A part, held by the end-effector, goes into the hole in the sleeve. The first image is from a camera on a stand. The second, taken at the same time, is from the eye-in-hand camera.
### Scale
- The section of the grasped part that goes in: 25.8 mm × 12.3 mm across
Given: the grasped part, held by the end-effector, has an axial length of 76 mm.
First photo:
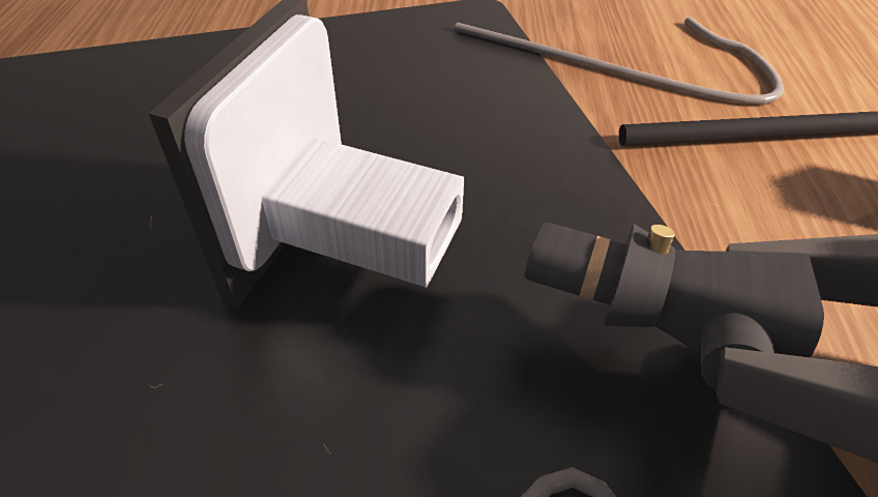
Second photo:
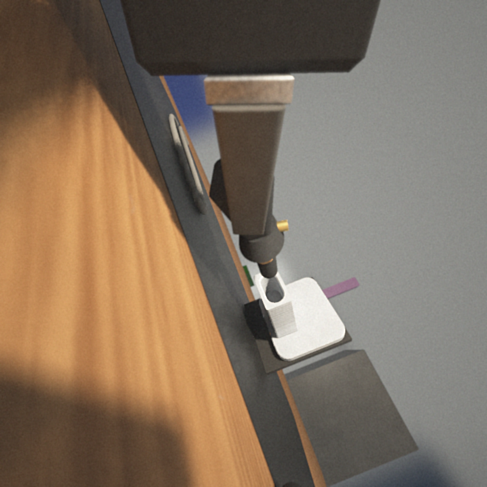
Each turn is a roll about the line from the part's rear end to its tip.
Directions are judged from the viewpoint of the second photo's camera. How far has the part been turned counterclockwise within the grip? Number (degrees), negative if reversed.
0
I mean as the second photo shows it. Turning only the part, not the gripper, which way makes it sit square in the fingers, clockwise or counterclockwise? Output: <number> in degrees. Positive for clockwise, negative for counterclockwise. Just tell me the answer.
0
